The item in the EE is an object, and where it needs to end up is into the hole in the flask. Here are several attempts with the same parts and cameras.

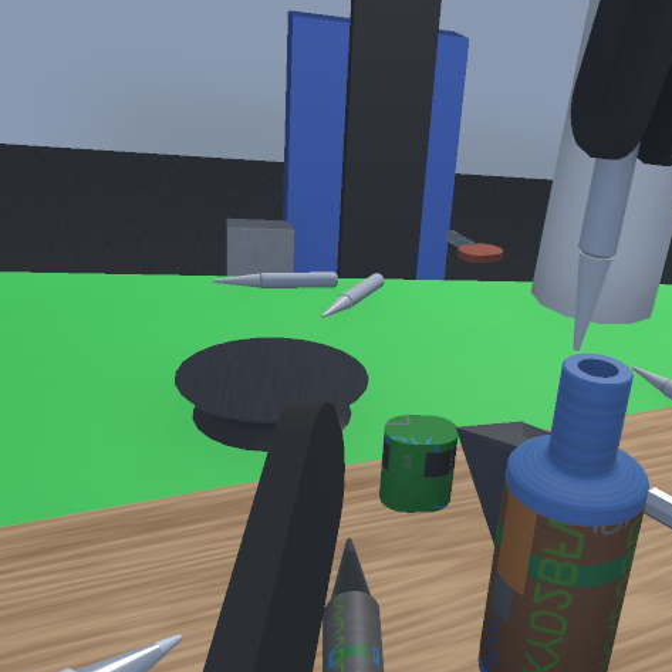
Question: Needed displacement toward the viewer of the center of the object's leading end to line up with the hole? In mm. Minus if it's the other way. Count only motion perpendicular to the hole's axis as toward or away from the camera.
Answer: -5.8

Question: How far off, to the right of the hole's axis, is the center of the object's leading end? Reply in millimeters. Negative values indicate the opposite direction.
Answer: -5.5

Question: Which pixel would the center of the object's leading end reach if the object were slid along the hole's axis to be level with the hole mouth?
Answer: (571, 374)

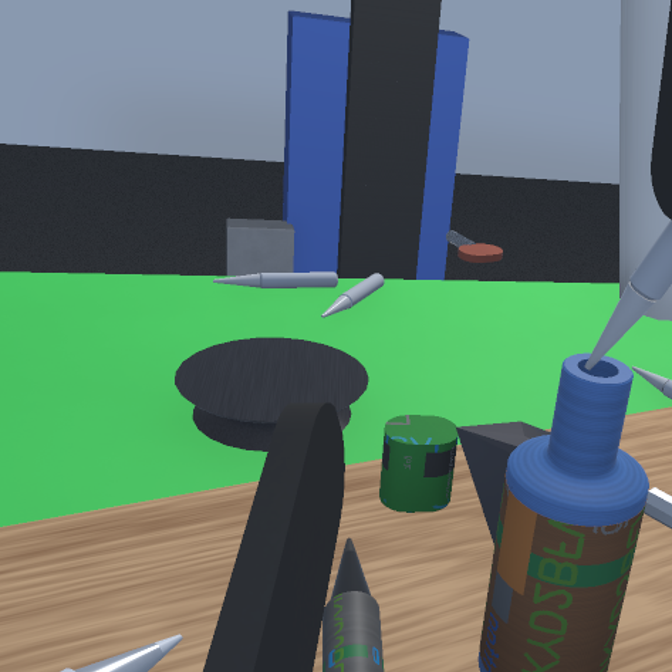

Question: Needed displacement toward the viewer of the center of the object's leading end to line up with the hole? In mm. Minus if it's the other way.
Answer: -2.0

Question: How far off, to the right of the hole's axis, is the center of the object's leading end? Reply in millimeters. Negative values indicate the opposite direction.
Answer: -2.4

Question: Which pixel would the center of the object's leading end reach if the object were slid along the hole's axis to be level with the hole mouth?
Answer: (587, 369)

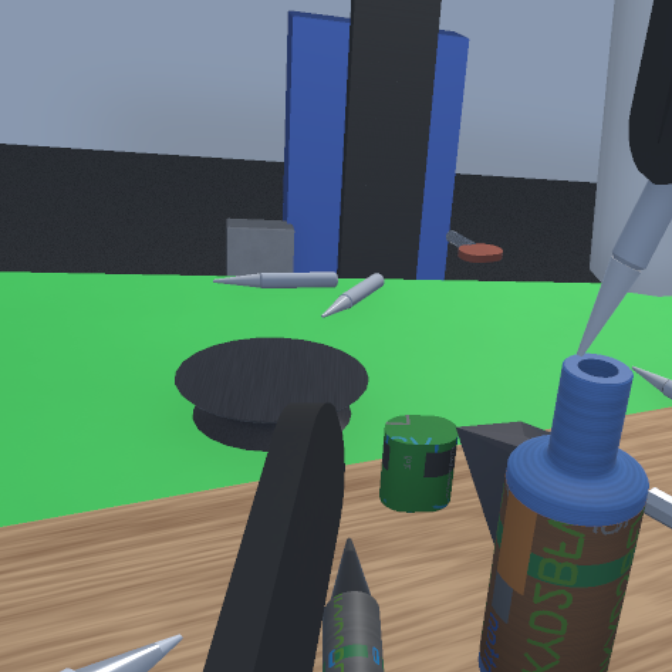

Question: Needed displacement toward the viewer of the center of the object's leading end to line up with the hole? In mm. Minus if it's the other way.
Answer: -8.3

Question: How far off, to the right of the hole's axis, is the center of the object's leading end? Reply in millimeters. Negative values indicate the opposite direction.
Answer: -4.5

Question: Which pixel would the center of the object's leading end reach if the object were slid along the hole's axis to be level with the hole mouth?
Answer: (575, 379)

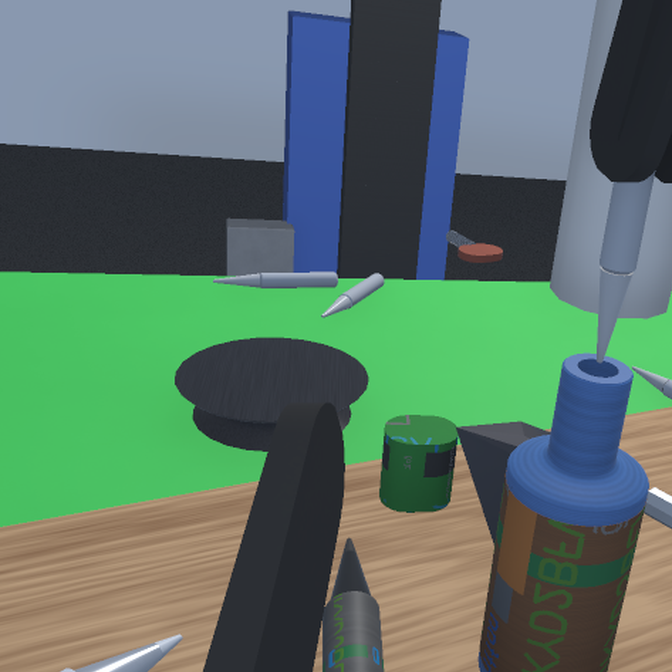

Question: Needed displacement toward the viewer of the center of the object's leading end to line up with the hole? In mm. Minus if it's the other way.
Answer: 0.0

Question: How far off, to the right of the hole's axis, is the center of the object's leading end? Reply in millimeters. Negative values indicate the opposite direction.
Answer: 0.0

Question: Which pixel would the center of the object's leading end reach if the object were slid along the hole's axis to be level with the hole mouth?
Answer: (598, 368)

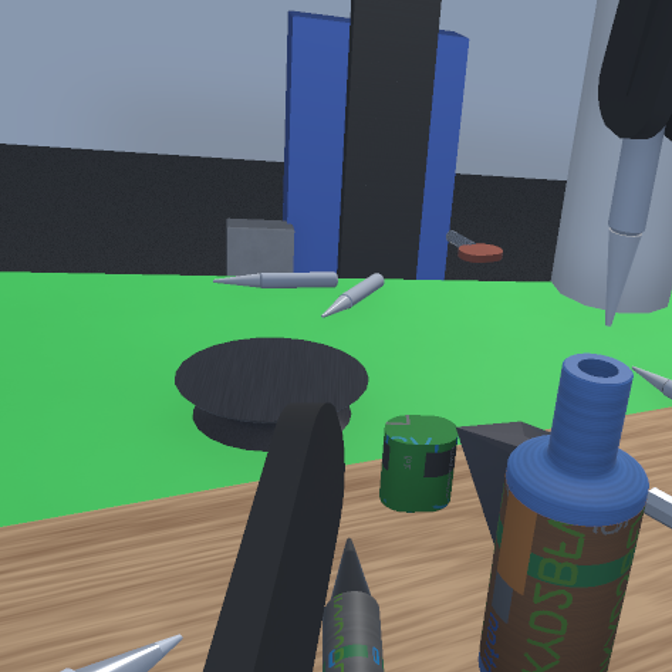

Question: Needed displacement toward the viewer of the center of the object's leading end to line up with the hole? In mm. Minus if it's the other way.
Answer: 1.7

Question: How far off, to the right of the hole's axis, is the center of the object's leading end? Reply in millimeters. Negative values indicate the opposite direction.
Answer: 0.4

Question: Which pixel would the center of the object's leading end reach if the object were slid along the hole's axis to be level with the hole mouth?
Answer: (600, 365)

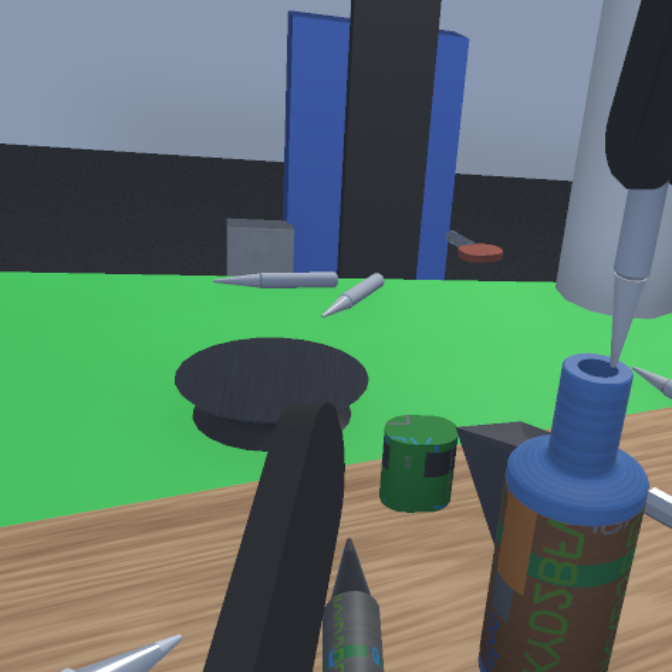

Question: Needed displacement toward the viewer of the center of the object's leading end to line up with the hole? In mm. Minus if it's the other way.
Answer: 1.5

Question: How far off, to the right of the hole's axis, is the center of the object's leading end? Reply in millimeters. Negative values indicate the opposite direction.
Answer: 3.2

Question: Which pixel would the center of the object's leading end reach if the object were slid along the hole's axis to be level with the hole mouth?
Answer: (612, 368)

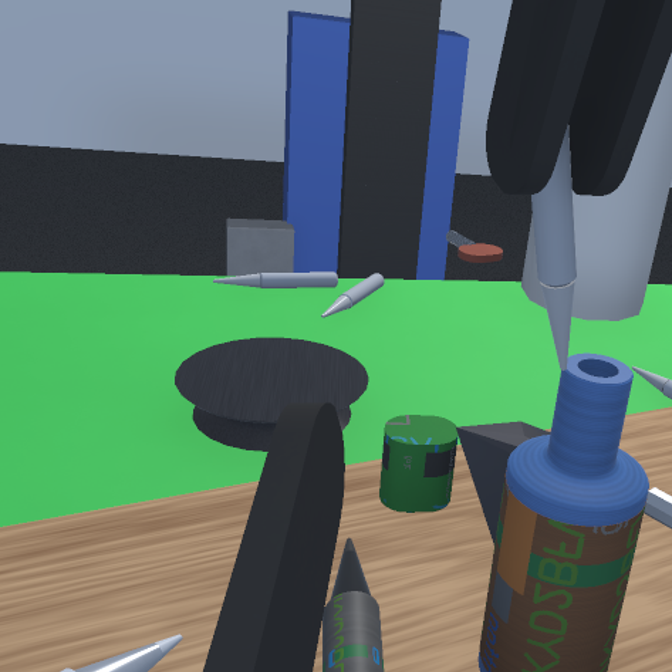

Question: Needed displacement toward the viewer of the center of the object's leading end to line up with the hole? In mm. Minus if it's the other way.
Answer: -5.9

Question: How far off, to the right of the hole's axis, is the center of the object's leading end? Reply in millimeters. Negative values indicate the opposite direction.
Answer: -7.6

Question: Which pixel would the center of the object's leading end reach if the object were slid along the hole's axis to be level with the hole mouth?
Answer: (562, 372)

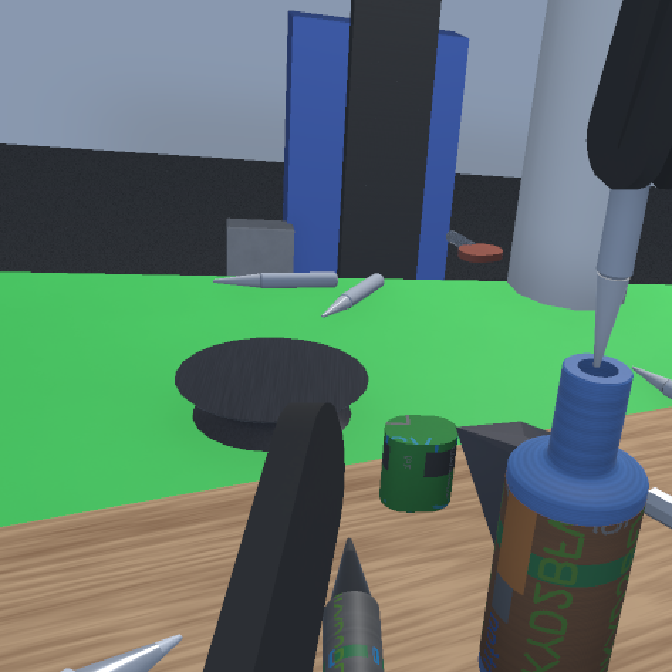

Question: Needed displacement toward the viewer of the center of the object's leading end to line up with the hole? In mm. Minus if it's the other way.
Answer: 0.6

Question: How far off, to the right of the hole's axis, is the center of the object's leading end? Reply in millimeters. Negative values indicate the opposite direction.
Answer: -0.5

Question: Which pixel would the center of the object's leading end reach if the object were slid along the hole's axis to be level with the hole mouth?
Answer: (596, 366)
